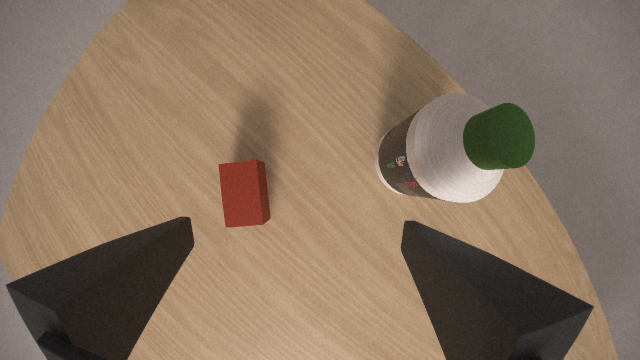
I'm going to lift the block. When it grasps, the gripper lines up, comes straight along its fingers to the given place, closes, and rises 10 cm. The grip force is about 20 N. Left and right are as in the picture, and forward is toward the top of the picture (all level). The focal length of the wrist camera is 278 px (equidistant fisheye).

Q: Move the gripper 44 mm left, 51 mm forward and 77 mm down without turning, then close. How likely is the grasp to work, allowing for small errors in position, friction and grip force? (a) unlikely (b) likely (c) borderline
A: c
